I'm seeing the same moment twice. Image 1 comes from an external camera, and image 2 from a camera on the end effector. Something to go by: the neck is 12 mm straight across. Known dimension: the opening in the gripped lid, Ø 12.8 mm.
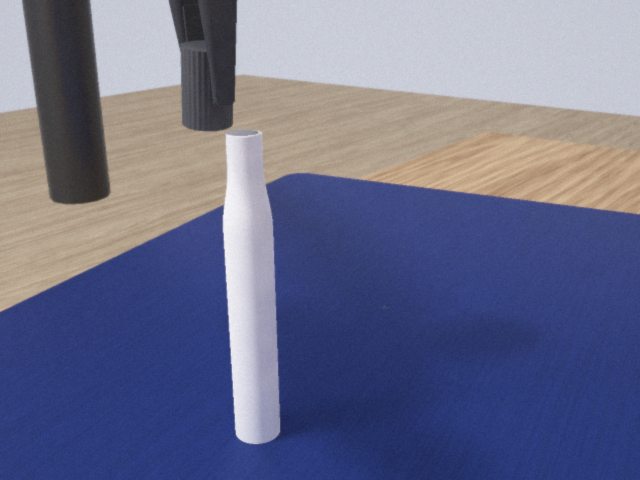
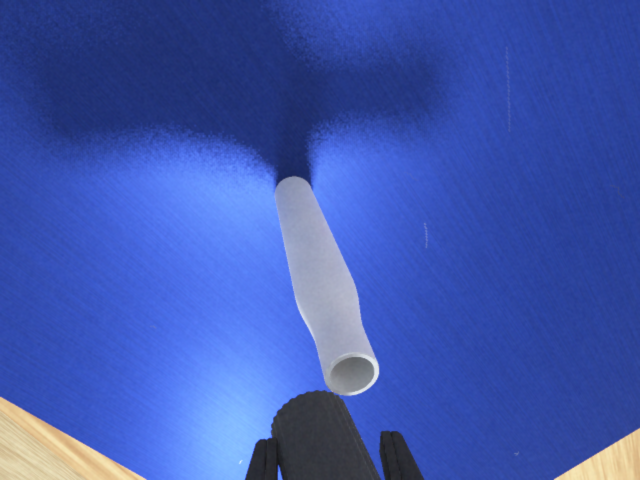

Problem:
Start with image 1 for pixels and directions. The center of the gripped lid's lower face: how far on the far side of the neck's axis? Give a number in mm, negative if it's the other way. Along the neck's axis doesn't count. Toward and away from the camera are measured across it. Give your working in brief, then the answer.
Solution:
Image 1: leading end at [207, 123], neck at [243, 132]
Image 2: leading end at [309, 421], neck at [352, 375]
Let g be the gap along the axis, d the offset away from image 1's camera, and s the offset to the right in image 1
s ≈ -11.8 mm
In image 1 it looks 3.5 mm out along the axis: 0.98 g + 0.2 d = 3.5
In image 2 it looks -11.7 mm across the axis (right is positive): -0.83 d + 0.56 s = -11.7
Solving: g = 2.3 mm, d = 6.1 mm
So: 6.1
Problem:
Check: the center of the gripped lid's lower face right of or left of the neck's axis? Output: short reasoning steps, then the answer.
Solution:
Leading end at [207, 123], neck at [243, 132]
Gap along the axis ≈ 2.4 mm
Pushed straight on, it lands at [208, 130]
Its miss has a component of 35.5 px left
Scale that way ≈ 3.0 px/mm
Offset = 35.5 / 3.0 = 11.8 mm
So: left
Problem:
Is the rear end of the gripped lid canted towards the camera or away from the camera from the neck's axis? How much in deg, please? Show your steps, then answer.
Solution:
If it were straight, the gripped lid would be seen about 79° from end-on
It's seen about 72° from end-on
Its rear end leans 79 - 72 = 7° towards the camera, so its leading end points away from the camera
So: towards, 7 degrees
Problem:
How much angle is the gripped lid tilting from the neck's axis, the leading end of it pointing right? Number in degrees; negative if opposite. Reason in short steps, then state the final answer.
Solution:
Leading end at [207, 123]
20 mm back along its center line: [207, 64]
If it were straight, that would be at [203, 63]
The difference has a component of 3.6 px right
At about 3.09 px/mm, that's 3.6 / 3.09 = 1.2 mm
Its rear end leans asin(1.2 / 20) = 3° that way, so its leading end points left
So: -3
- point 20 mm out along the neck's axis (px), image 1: [240, 71]
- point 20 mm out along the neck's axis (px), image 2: [378, 456]
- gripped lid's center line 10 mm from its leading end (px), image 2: [323, 460]
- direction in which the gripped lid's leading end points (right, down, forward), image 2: [-0.30, -0.40, 0.87]
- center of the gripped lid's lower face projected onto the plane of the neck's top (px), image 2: [308, 412]
